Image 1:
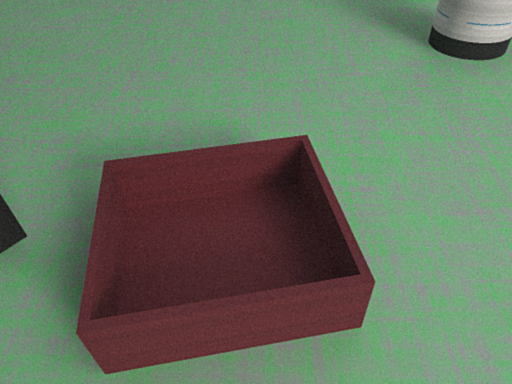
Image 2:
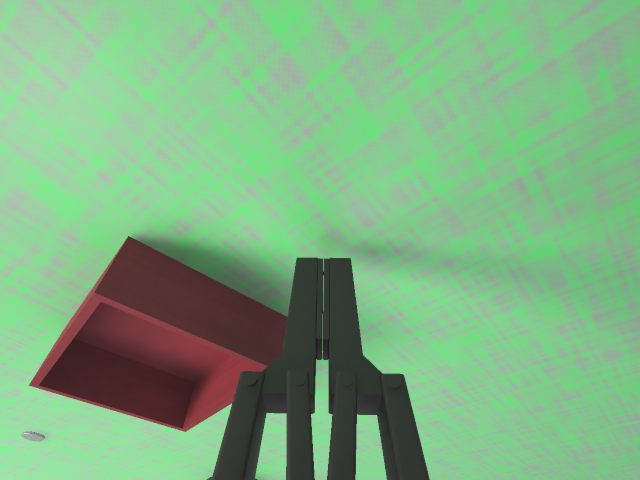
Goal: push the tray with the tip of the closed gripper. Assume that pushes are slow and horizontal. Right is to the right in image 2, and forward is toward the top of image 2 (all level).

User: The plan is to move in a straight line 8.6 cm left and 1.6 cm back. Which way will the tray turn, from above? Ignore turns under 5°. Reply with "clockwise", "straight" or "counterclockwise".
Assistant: counterclockwise
